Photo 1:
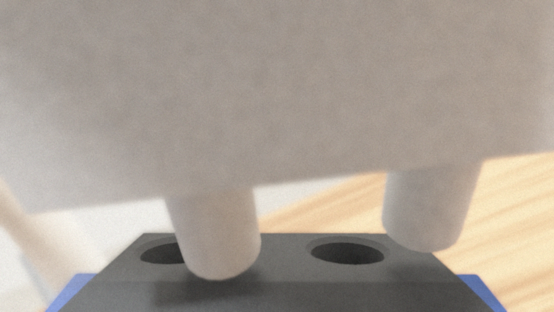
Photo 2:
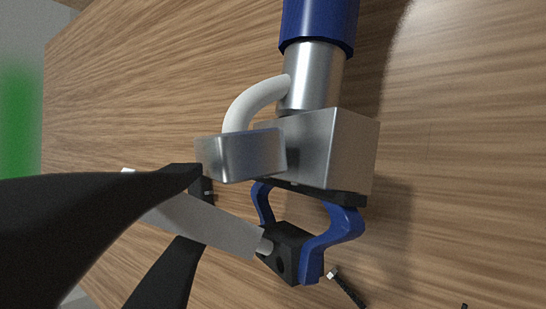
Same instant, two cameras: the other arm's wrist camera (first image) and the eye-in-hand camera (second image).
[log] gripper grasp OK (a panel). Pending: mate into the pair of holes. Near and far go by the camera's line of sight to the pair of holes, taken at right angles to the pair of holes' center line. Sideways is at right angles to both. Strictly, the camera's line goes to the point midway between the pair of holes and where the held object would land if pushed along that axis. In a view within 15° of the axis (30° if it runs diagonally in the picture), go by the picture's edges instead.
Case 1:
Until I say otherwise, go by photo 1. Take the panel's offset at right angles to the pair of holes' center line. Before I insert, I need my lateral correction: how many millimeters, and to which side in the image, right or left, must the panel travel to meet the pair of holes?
7.0 mm, left
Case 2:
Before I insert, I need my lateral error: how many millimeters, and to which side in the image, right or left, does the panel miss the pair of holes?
7.0 mm, right
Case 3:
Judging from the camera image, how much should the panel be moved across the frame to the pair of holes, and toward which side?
7.0 mm toward the left
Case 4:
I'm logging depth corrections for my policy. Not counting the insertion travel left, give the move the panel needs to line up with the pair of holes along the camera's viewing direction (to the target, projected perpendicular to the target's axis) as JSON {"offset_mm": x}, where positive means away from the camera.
{"offset_mm": 6.9}
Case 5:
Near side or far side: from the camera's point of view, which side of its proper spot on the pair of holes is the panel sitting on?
Near side
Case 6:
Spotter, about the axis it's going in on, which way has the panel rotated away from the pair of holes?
Counterclockwise
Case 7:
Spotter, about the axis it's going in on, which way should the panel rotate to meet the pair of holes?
Clockwise
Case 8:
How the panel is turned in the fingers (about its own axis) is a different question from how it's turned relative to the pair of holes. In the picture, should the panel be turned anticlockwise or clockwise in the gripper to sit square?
clockwise
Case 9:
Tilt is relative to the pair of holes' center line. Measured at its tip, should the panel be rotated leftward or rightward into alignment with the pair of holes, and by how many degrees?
Leftward, 3°
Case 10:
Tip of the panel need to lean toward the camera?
Yes
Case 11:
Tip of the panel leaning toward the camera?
No
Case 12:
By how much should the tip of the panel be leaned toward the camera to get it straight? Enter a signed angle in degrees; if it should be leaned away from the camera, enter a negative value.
32°
